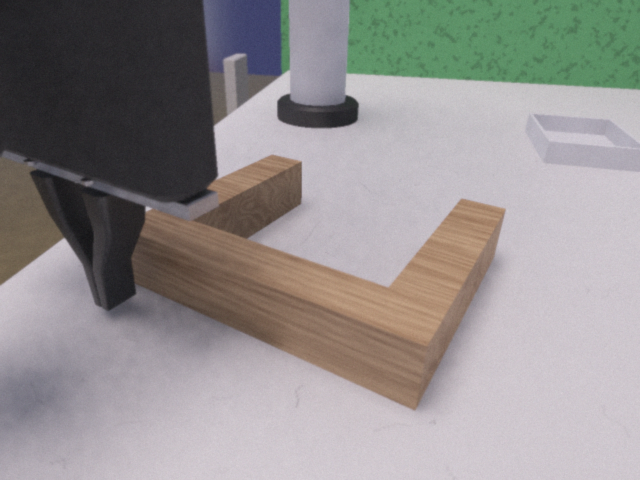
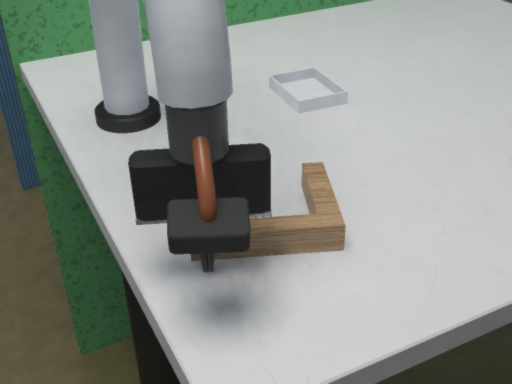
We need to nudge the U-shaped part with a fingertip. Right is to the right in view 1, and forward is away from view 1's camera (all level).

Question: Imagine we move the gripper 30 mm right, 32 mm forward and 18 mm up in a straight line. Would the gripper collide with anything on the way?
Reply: Yes.
